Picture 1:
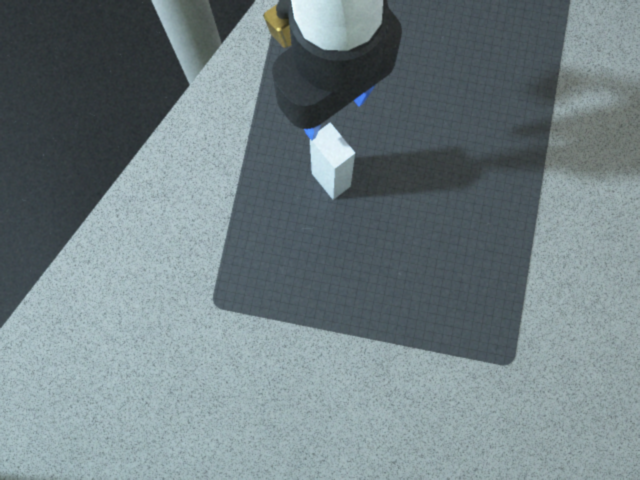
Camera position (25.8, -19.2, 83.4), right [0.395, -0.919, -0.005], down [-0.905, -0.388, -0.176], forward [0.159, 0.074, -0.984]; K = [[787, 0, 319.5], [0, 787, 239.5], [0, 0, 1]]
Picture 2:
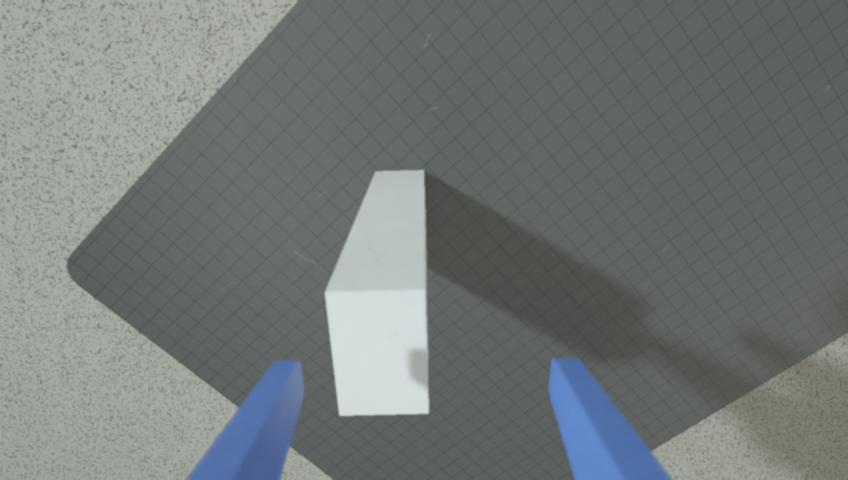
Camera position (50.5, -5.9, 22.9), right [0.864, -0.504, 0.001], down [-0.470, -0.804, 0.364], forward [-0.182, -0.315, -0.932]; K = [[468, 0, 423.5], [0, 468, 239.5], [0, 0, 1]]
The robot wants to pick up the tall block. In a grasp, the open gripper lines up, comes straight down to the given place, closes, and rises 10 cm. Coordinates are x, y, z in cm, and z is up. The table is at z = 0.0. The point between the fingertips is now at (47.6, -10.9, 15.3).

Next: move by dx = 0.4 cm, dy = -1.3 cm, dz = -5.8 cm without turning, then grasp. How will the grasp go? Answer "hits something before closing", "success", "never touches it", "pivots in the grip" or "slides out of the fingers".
hits something before closing
